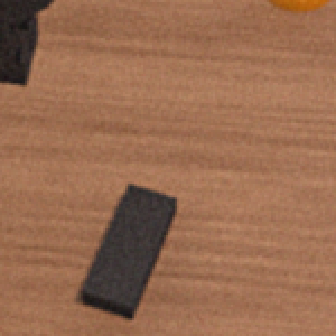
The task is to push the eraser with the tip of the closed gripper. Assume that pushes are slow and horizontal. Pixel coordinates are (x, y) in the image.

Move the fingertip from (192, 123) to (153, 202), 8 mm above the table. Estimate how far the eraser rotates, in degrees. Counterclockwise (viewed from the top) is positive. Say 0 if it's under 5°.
0
